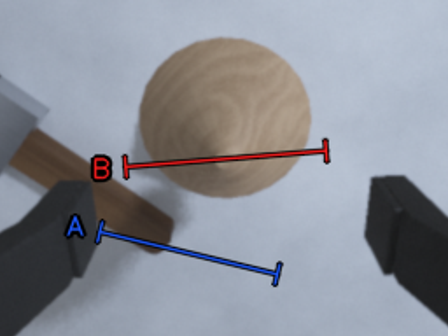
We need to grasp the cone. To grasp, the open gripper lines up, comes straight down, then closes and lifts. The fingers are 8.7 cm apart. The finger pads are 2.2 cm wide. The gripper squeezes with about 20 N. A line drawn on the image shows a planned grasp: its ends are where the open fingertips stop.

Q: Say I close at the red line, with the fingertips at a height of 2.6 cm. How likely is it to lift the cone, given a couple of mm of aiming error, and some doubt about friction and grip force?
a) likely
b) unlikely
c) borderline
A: b
